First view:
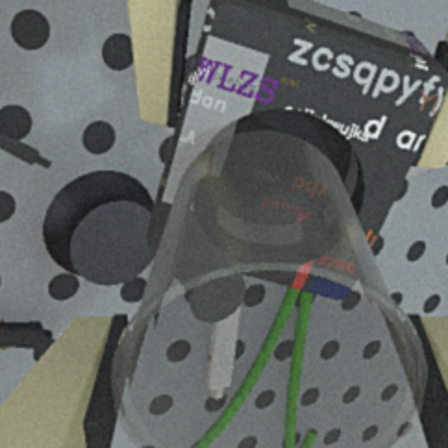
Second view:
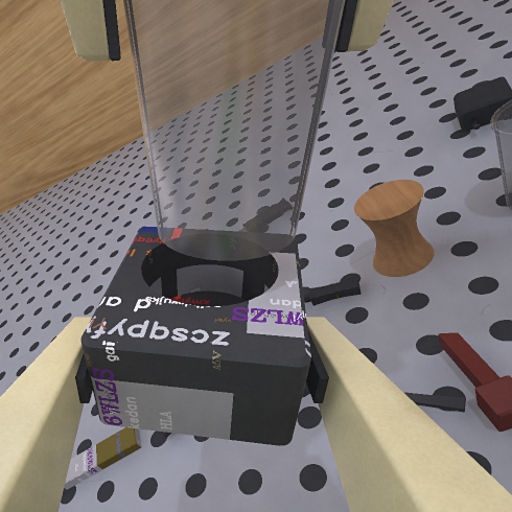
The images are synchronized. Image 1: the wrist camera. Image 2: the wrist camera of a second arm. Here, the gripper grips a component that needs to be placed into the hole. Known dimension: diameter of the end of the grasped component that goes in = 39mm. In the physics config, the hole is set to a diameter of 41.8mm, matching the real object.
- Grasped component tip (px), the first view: (260, 212)
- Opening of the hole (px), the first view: (277, 193)
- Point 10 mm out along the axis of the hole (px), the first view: (279, 211)
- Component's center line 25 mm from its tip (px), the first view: (263, 272)
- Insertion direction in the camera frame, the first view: [0.00, -0.54, 0.84]
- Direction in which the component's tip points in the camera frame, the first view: [0.00, -0.58, 0.81]
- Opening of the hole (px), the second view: (209, 265)
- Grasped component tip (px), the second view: (225, 228)
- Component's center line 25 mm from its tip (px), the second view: (228, 135)
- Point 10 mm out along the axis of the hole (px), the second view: (210, 235)
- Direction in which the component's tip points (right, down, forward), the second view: [0.03, 0.81, 0.58]
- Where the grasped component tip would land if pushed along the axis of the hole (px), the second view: (224, 265)
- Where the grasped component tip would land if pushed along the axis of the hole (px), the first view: (259, 190)

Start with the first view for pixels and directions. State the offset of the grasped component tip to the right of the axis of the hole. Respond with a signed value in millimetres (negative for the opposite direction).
-4.3

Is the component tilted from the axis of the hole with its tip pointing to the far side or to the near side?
Near side

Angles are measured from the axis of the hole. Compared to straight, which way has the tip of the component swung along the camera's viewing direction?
Toward the camera

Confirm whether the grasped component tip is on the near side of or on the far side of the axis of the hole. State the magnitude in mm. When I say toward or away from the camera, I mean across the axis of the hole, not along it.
1.3 mm to the near side

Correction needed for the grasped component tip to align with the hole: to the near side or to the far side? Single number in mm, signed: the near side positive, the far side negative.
-1.3
